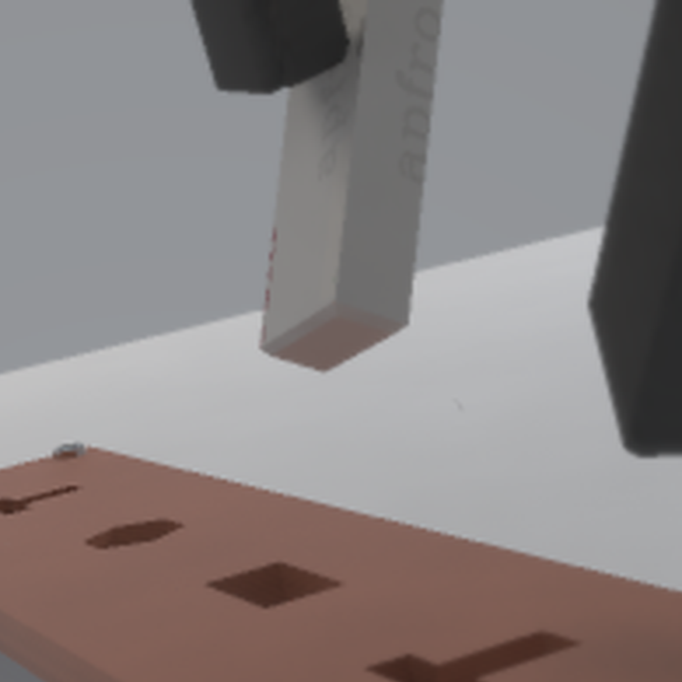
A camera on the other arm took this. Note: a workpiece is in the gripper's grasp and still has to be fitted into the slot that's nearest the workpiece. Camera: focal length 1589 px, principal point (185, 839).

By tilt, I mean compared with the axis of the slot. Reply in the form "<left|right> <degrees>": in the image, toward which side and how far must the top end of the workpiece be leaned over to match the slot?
left 15
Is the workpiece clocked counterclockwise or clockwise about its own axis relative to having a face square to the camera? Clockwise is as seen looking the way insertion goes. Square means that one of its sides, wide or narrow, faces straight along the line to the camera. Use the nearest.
Counterclockwise
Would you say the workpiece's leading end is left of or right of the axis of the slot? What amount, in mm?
Right, 9.6 mm
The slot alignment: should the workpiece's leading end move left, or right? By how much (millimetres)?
Left, 9.6 mm
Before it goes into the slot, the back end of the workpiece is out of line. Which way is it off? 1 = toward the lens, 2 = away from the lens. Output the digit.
2
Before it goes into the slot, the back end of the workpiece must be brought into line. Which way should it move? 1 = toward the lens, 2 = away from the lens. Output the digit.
1
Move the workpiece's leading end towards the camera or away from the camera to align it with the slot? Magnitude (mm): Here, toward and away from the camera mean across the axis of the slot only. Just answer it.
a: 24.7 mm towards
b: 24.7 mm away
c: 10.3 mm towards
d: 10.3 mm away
d
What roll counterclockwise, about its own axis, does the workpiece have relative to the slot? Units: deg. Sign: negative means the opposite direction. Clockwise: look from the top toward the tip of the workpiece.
3
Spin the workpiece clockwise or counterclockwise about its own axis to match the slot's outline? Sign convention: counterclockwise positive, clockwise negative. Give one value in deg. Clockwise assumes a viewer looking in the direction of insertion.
-3
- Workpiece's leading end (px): (330, 345)
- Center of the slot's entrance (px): (272, 584)
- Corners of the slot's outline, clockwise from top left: (202, 584), (279, 561), (347, 584), (265, 609)
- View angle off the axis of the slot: 75°
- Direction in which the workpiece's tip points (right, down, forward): [-0.11, 0.99, -0.07]
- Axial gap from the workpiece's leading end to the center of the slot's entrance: 24.8 mm
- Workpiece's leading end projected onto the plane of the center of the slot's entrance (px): (366, 594)
